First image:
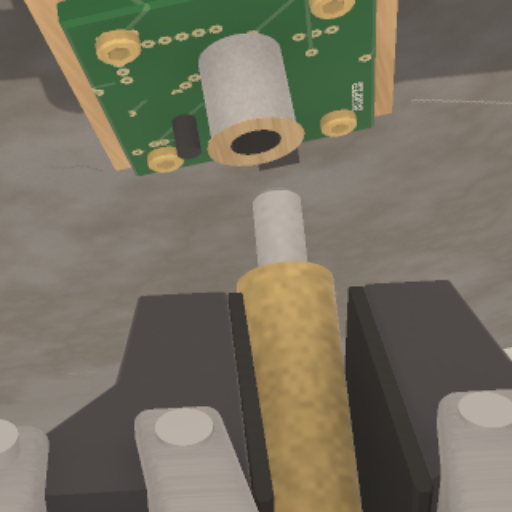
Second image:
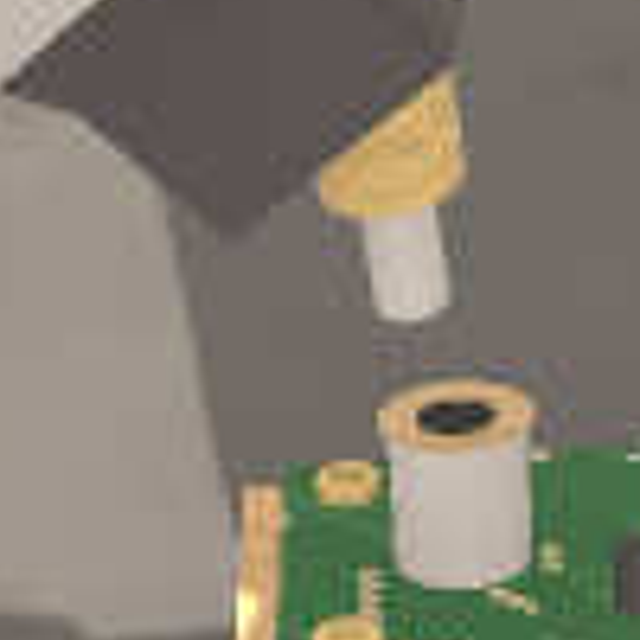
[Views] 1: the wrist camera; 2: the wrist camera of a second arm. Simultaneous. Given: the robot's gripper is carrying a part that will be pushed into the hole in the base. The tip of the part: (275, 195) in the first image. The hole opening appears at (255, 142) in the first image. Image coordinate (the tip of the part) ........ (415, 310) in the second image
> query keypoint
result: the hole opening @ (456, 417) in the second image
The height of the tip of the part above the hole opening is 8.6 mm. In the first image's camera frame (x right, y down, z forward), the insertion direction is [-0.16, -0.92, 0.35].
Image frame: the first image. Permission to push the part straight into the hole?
Not yet. Swing the part's back end 4.8° right and 5.4° to the far side, pivoting on its tip. Shift the part 1.1 mm left and 2.6 mm to the far side. Then guide it straight in.
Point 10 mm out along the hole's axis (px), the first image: (270, 217)
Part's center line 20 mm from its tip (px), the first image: (292, 359)
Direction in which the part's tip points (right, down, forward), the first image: [-0.06, -0.90, 0.43]
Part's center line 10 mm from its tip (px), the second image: (394, 193)
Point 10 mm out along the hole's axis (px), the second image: (449, 297)
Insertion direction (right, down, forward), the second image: [0.14, 0.86, 0.49]
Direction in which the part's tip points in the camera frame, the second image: [0.24, 0.81, 0.54]
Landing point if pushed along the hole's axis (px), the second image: (421, 413)
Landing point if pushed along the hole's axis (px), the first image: (262, 130)

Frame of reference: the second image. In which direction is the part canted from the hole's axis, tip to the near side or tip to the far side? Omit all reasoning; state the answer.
Far side

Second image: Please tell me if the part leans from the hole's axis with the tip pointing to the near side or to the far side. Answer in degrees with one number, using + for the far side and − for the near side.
4.7

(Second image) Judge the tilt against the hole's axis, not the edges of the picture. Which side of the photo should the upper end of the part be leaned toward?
The right.

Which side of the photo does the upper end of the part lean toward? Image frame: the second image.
The left.
